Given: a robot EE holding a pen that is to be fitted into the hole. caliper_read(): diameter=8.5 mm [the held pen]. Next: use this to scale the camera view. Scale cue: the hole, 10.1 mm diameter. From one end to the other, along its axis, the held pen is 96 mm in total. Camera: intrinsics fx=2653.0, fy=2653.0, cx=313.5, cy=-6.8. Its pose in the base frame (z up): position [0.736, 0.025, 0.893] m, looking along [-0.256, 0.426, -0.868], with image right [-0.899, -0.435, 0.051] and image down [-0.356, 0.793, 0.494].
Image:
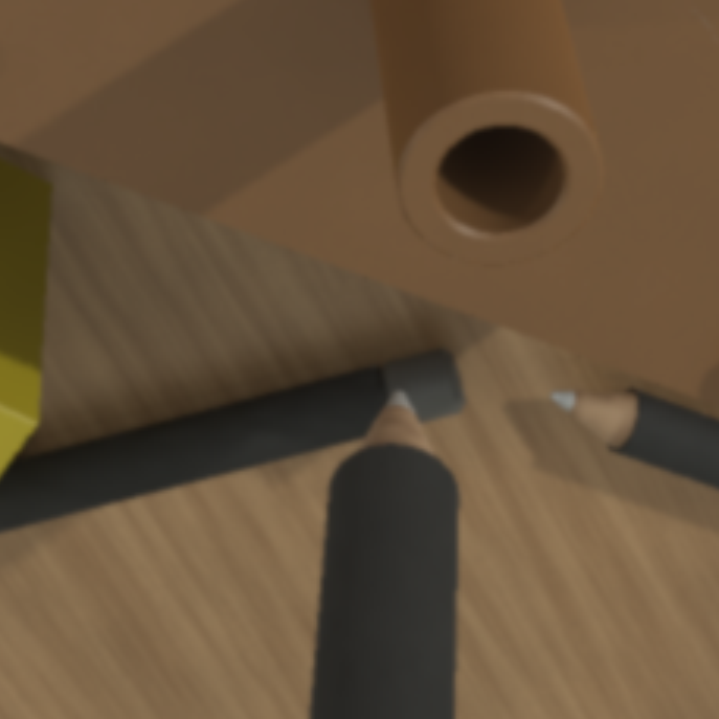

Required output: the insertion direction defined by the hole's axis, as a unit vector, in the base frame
[0.00, 0.00, -1.00]
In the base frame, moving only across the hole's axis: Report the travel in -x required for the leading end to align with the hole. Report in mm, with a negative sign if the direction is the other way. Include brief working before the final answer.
Move right ≈ 9.8 mm, along [-0.82, -0.57, 0.00]
Move away from the camera ≈ 2.4 mm, along [-0.57, 0.82, 0.00]
x: 9.8 × -0.82 + 2.4 × -0.57 = -9.4 mm
Answer: 9.4
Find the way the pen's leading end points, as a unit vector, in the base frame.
[-0.10, -0.05, -0.99]
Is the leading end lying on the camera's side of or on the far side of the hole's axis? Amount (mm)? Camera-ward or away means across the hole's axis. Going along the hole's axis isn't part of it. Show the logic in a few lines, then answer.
Leading end at (398, 396), hole at (500, 182)
Gap along the axis ≈ 27.0 mm
Pushed straight in, it lands at (371, 177)
Its miss has a component of 25.8 px towards the camera
Scale that way ≈ 10.73 px/mm
Offset = 25.8 / 10.73 = 2.4 mm
Answer: Camera's side, 2.4 mm
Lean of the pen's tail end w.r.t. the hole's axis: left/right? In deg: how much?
Left, 6°
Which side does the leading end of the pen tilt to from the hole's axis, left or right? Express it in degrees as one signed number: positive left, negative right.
-6
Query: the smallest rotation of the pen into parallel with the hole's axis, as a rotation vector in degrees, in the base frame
[3, -6, 0]
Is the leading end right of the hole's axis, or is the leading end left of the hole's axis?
Left
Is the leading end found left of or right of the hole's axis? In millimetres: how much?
Left, 9.8 mm
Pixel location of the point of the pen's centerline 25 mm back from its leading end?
(385, 655)
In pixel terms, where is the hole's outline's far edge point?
(508, 235)
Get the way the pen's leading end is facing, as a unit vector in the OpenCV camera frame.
[0.06, -0.49, 0.87]
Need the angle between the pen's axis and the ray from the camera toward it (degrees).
38°
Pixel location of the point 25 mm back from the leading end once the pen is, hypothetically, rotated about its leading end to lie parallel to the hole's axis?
(431, 656)
